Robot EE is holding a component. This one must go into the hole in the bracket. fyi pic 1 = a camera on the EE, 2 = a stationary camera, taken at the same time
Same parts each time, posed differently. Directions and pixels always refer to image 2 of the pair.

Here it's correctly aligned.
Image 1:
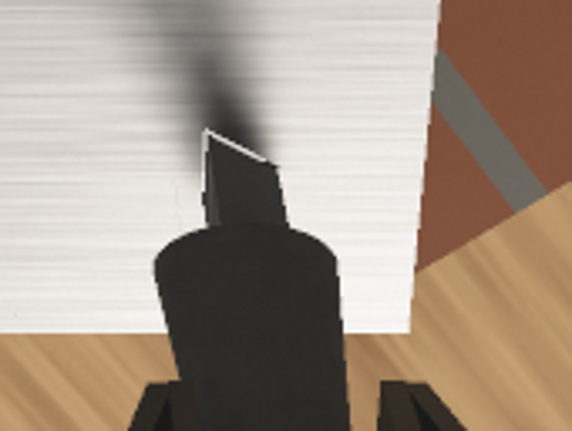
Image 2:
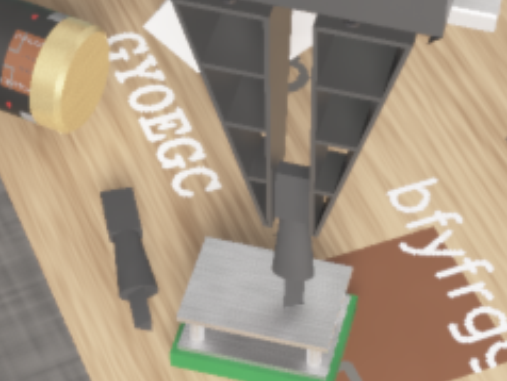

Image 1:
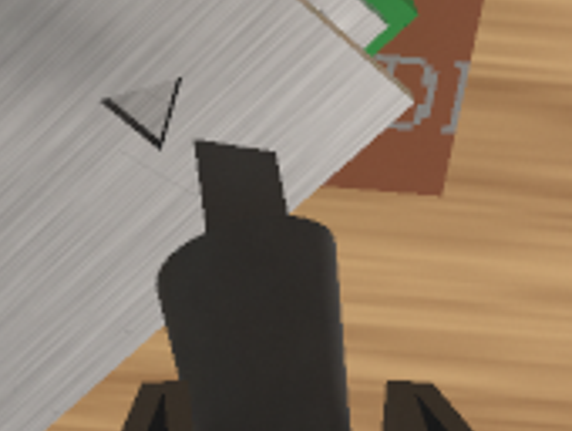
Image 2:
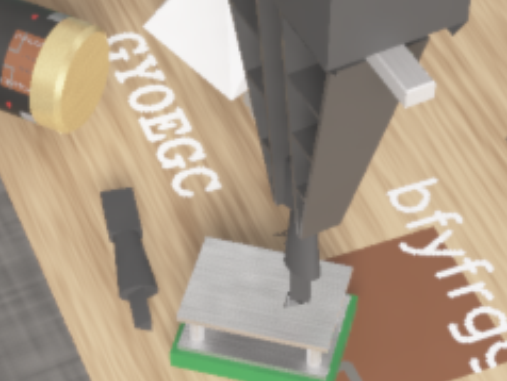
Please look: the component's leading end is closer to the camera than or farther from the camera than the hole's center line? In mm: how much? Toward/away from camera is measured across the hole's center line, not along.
Closer, 5.7 mm
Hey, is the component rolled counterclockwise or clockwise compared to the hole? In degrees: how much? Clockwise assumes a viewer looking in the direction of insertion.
Clockwise, 28°
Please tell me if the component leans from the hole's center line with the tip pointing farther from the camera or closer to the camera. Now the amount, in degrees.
0°
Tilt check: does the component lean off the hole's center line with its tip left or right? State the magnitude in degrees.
0°
